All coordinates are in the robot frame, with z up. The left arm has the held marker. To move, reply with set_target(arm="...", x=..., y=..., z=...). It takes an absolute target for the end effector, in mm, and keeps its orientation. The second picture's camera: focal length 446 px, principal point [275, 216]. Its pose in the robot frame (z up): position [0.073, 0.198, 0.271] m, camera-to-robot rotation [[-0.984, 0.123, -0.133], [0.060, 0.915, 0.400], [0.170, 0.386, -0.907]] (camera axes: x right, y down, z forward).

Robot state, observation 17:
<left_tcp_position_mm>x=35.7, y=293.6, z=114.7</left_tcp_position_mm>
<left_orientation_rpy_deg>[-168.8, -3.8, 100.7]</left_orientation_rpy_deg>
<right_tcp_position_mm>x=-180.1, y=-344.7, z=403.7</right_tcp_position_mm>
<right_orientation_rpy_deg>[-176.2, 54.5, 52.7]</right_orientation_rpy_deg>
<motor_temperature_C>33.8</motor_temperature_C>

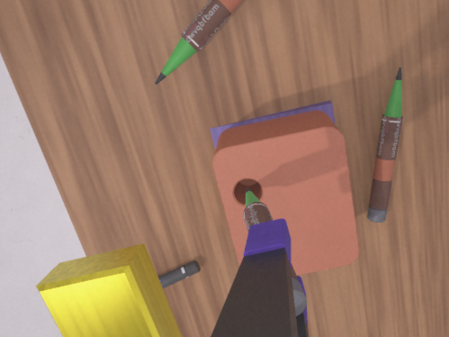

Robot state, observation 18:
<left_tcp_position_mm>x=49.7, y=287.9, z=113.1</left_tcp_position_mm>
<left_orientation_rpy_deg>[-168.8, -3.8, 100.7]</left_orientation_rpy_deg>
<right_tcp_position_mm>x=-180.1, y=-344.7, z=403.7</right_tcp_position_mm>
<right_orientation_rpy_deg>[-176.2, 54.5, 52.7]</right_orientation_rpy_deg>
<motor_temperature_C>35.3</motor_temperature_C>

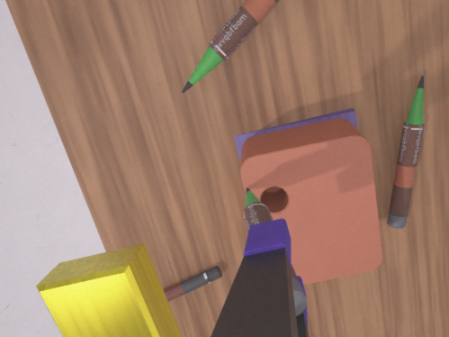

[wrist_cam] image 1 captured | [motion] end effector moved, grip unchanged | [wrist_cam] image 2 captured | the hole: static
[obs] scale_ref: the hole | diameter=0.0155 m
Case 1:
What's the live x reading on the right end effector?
-180.1 mm
